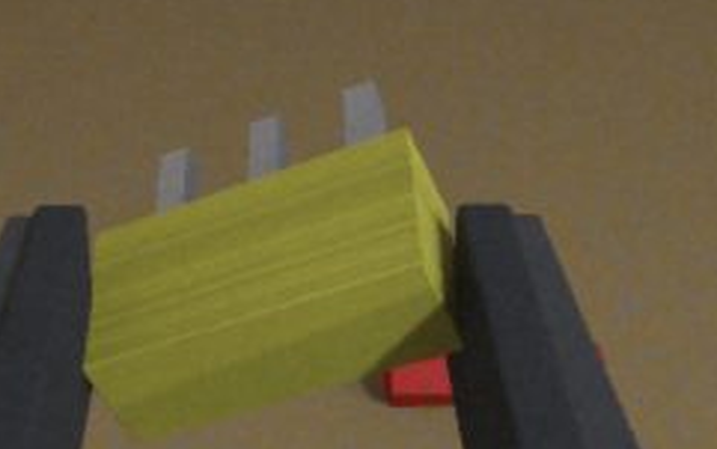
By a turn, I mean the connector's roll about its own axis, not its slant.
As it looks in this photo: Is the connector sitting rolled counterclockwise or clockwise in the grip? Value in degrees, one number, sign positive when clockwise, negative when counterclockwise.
-24

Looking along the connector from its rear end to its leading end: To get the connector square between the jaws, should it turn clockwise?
yes

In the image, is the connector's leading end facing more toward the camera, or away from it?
away

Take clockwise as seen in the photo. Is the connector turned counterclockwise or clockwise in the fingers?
counterclockwise
